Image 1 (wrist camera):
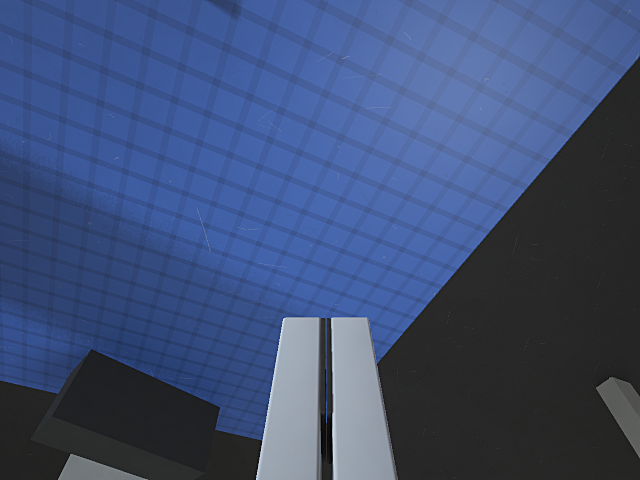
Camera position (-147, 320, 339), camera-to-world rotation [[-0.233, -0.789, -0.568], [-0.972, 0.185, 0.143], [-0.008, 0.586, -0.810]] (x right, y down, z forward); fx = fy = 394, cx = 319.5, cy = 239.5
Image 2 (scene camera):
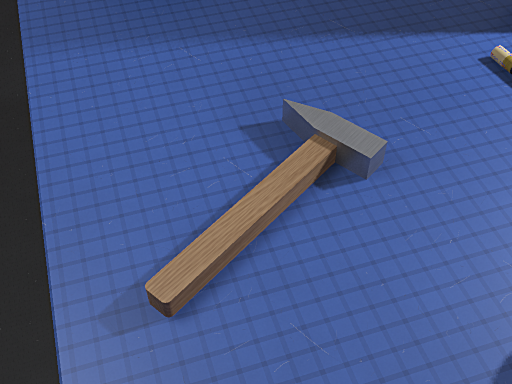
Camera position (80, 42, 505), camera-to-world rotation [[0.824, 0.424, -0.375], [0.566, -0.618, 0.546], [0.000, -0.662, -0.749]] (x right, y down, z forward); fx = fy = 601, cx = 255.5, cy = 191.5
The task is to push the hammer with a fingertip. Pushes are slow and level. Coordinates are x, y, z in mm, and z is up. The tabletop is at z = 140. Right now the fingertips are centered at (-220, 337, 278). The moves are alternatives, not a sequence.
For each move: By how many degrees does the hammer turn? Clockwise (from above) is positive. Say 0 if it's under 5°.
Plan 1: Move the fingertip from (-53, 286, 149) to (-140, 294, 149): 41
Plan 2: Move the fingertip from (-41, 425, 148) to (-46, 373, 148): 31
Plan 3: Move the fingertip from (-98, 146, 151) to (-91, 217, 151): 0
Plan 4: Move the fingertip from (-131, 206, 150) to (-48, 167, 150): -17
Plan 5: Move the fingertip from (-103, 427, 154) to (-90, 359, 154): -47
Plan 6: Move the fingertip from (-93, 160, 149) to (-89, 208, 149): 0
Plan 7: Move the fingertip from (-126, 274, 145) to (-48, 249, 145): -28
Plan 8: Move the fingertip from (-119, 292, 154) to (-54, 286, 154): -32
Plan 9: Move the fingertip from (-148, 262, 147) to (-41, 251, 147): -31
